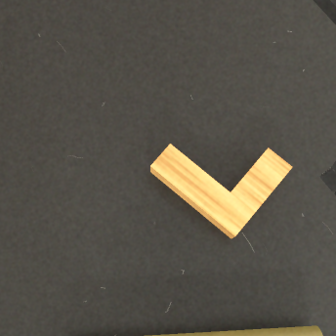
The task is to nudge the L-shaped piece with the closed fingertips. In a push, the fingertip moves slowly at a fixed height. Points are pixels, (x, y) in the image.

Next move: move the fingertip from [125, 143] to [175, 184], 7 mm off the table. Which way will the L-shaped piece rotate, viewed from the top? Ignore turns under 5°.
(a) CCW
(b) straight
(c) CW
a

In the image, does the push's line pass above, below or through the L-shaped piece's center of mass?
Below it

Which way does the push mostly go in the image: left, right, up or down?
right
